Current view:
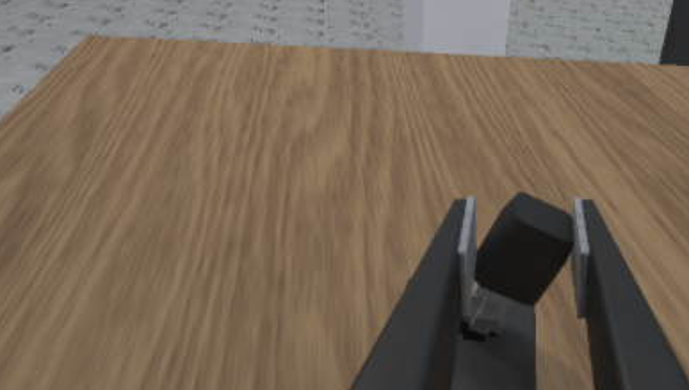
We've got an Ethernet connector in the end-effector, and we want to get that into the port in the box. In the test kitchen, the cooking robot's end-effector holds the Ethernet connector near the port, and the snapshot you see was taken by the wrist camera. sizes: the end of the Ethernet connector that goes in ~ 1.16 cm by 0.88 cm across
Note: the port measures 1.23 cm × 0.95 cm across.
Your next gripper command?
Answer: Swing the Ethernet connector's top 21° left and 6° to the far side, pivoting on its lower end. Move the Ethernet connector 1 mm left and 1 mm to the near side. Then slide it straight in.
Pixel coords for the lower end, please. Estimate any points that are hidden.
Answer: (479, 318)
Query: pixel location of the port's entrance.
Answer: (475, 326)
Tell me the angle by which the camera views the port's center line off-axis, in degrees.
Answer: 52°
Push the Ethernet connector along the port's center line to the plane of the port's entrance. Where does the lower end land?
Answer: (478, 325)
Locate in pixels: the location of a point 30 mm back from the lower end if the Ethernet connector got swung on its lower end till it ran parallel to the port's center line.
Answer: (490, 217)
